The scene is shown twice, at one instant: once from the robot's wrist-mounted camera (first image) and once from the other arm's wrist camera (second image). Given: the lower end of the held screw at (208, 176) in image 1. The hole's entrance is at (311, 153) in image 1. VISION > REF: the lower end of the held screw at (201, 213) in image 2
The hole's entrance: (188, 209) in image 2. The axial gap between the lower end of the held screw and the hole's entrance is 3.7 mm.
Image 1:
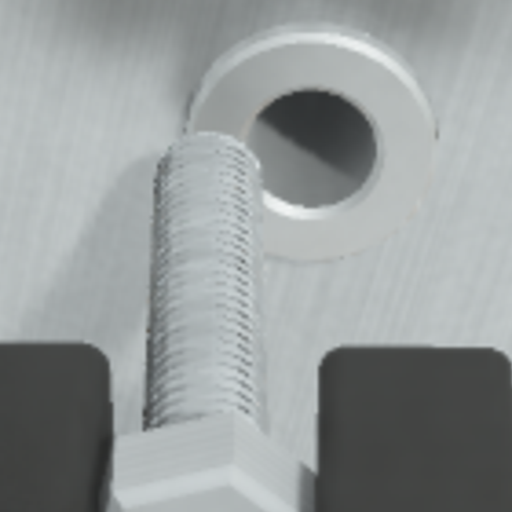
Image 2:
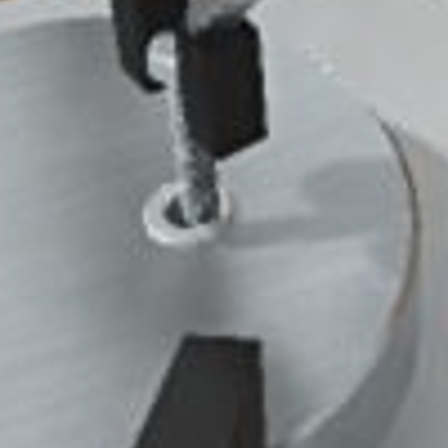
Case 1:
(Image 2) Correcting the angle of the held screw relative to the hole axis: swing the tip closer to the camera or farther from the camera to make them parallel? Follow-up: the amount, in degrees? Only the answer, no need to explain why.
farther, 4°

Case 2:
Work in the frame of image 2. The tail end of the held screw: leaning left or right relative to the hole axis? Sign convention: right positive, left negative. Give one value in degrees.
3

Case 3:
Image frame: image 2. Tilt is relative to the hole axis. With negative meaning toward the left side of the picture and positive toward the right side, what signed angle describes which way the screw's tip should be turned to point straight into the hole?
+3°

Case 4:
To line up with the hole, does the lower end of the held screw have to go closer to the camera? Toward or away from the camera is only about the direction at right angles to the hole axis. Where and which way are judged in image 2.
no

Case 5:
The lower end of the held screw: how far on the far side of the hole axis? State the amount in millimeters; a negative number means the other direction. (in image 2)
-5

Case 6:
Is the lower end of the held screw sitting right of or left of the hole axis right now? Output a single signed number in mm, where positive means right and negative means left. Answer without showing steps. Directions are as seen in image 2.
2

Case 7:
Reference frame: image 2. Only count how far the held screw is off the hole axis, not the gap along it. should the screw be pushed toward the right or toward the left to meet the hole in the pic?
toward the left

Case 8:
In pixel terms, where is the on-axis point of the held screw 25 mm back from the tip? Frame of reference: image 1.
(205, 455)

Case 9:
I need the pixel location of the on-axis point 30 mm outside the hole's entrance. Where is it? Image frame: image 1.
(299, 445)

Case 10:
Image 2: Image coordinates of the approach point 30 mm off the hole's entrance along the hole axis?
(162, 68)

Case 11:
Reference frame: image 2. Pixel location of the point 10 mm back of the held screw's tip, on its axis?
(196, 165)

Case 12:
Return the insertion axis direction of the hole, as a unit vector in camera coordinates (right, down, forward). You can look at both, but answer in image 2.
[0.00, 0.73, 0.69]

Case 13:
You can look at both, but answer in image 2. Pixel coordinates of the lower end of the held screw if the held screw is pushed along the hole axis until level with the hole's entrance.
(204, 229)

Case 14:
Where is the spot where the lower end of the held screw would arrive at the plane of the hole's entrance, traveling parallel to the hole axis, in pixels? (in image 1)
(212, 146)
